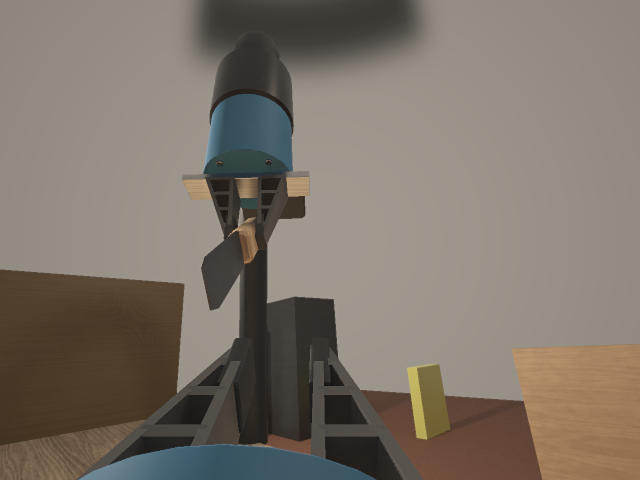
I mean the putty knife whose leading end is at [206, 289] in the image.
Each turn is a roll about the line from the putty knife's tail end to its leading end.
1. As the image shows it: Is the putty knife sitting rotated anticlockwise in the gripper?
yes
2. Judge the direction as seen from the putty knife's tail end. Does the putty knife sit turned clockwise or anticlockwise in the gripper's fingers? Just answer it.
clockwise
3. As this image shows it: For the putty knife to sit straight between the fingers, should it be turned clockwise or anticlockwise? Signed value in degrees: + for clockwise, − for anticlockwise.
5.5
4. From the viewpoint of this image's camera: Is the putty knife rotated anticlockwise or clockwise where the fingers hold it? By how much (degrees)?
anticlockwise, 5.5 degrees
